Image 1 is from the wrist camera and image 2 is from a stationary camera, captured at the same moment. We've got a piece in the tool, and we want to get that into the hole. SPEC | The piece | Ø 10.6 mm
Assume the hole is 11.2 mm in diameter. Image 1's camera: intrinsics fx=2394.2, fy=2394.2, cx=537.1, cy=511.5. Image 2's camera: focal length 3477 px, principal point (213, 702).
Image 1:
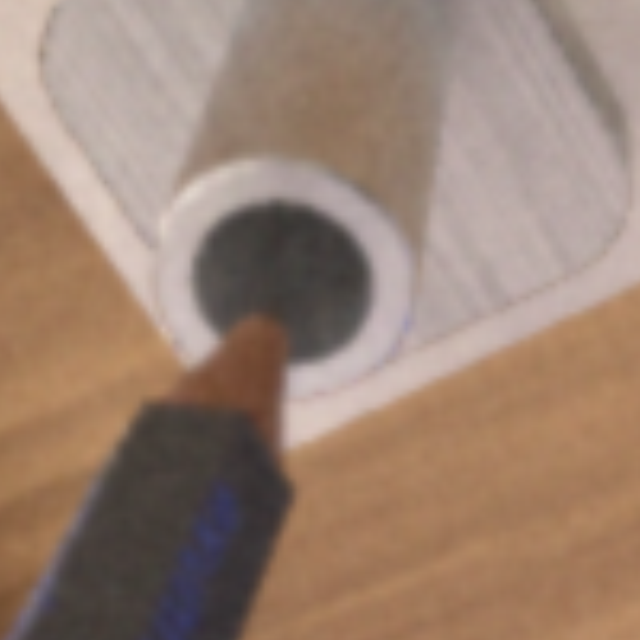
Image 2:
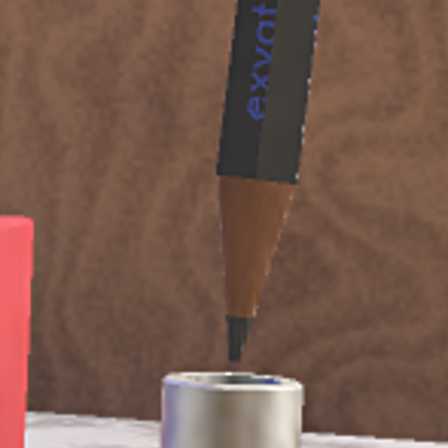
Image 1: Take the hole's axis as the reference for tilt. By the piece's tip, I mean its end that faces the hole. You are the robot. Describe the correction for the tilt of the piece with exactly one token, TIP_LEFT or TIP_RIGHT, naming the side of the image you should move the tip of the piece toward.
TIP_LEFT
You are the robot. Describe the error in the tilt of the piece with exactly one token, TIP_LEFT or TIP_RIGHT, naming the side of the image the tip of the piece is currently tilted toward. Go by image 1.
TIP_RIGHT
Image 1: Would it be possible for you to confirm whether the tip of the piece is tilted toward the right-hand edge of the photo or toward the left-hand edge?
It is tilted toward the right-hand edge.
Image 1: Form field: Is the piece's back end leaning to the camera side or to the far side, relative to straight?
The back end leans 2° to the far side.
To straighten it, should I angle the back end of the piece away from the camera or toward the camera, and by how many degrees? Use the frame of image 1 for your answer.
Toward the camera, 2 degrees
